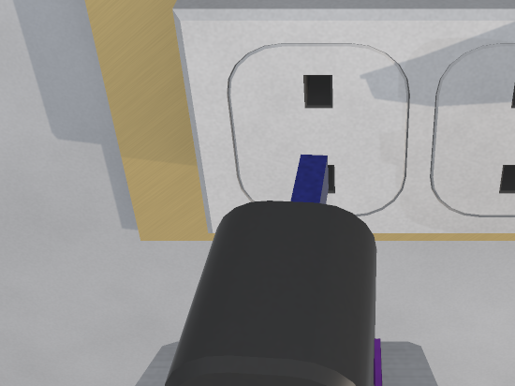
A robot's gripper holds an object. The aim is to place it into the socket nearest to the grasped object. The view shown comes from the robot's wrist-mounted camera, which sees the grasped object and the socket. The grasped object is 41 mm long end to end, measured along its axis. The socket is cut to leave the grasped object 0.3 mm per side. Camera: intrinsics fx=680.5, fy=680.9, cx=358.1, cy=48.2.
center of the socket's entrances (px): (320, 137)
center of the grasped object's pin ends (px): (317, 222)
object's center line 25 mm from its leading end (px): (294, 364)
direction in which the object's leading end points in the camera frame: [0.07, -0.50, 0.86]
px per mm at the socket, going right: 5.0
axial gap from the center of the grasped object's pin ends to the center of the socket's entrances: 28.3 mm
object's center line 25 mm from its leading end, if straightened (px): (307, 366)

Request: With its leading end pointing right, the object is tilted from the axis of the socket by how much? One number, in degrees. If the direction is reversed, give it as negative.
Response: 4

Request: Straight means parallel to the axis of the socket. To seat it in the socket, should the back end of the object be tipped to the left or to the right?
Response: right

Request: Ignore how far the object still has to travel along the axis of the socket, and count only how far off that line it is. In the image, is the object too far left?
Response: No

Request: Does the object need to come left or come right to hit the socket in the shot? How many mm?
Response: Left, 0.6 mm

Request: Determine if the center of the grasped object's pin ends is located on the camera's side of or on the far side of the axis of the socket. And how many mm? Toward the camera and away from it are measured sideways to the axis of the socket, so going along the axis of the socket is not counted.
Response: camera's side, 5.5 mm
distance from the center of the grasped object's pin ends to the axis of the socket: 5.5 mm
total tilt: 4°
